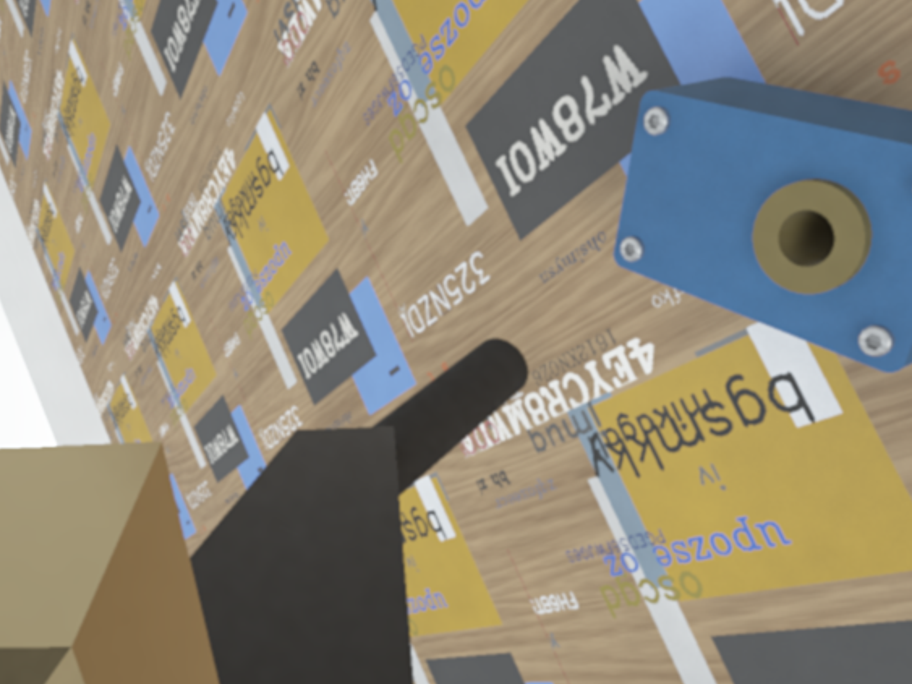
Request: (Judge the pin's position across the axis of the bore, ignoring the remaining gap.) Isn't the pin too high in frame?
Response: No
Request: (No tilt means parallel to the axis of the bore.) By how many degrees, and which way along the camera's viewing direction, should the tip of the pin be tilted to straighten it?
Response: 12° toward the camera
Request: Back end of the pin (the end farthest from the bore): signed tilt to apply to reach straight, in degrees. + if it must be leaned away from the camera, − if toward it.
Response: 12°
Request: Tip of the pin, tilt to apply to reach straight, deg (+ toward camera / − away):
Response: 12°
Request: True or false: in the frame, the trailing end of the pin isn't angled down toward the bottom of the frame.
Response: False
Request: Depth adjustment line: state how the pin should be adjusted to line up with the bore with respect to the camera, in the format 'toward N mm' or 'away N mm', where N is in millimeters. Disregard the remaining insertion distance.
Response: toward 7.9 mm
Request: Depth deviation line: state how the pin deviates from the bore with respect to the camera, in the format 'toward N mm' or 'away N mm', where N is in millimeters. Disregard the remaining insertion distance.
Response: away 7.9 mm
